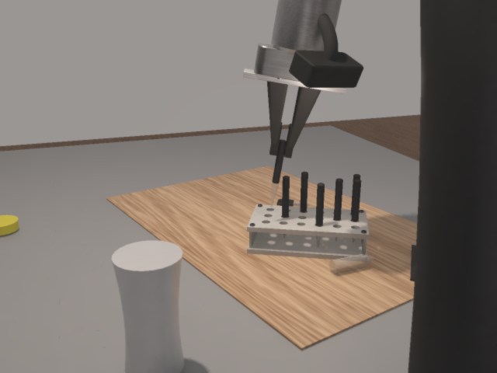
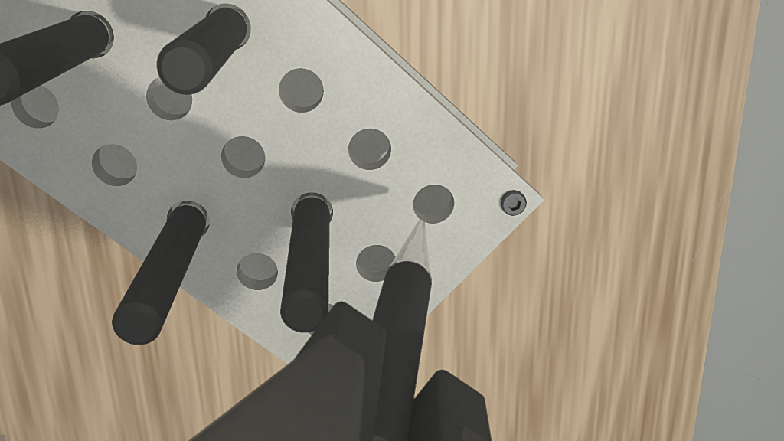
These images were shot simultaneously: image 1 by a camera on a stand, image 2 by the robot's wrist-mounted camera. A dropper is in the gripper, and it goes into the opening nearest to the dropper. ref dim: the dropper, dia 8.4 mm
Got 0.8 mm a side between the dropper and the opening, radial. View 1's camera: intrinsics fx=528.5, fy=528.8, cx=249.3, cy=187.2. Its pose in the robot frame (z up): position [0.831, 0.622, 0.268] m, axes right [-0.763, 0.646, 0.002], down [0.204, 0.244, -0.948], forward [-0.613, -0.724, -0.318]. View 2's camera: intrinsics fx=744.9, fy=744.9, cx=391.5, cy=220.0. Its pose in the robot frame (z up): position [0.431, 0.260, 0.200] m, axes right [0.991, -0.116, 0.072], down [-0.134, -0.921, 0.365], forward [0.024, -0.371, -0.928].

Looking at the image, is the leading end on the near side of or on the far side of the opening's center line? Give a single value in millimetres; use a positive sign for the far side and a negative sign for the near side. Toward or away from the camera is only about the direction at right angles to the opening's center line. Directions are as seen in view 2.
-4.4
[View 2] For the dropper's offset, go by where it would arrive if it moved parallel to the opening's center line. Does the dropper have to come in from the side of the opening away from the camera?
No
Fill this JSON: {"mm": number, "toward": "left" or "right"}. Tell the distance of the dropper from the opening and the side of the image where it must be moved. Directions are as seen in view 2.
{"mm": 4.0, "toward": "right"}
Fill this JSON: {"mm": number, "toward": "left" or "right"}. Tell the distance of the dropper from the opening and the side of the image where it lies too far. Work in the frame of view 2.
{"mm": 4.0, "toward": "left"}
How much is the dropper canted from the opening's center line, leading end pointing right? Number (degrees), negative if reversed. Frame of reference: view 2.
10
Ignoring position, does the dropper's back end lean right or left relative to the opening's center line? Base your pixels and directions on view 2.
left
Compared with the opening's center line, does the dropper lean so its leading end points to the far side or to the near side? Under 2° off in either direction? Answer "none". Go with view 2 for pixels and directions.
far side
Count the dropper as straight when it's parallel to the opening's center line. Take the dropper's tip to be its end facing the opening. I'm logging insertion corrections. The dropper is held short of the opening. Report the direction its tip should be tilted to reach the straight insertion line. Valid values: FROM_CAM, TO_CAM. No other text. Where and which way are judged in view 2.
TO_CAM
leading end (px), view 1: (271, 206)
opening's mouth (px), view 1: (266, 221)
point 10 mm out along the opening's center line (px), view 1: (266, 213)
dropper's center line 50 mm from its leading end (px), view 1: (278, 164)
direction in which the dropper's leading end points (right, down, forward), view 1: [-0.16, 0.96, 0.21]
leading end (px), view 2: (421, 223)
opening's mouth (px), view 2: (433, 204)
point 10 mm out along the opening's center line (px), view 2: (439, 219)
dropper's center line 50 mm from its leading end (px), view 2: (394, 344)
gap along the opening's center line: 19.5 mm
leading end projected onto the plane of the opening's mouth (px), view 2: (412, 193)
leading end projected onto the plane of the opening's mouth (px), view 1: (271, 221)
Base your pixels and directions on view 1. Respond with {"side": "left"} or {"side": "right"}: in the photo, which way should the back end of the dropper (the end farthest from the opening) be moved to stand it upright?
{"side": "left"}
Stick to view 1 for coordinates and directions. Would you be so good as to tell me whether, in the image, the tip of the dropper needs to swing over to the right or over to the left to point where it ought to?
It needs to swing 9° over to the right.
